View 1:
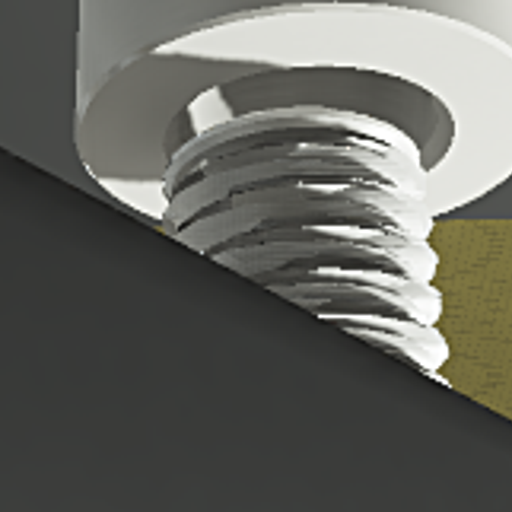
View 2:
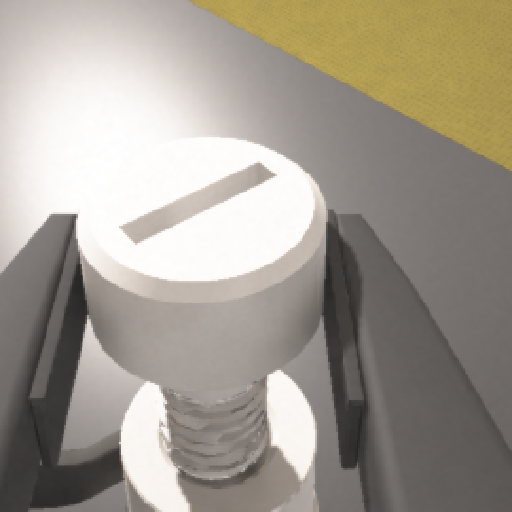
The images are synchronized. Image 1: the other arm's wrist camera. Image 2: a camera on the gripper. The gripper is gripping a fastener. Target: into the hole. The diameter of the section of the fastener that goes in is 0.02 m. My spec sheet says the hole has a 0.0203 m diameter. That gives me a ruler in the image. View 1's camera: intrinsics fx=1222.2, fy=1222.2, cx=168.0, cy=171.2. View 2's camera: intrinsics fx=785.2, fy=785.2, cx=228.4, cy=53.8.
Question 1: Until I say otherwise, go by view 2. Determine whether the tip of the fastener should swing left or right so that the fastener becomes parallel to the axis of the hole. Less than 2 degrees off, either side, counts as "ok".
ok

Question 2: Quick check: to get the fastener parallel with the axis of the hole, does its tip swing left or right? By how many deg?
1 degree left

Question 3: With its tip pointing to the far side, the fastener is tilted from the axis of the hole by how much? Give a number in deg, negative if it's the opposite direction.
-1

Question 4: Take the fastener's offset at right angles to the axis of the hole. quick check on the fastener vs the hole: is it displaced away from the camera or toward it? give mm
toward the camera, 2.5 mm
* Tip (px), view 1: [290, 168]
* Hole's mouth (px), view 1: [307, 144]
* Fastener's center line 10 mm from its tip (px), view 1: [300, 290]
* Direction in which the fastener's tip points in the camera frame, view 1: [-0.02, -0.88, 0.47]
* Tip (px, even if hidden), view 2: [214, 431]
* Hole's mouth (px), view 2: [218, 430]
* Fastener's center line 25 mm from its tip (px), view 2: [209, 333]
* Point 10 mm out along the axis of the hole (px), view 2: [217, 395]
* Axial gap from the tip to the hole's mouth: 3.2 mm
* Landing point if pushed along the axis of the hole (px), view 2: [215, 442]
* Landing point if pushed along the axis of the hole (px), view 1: [288, 131]
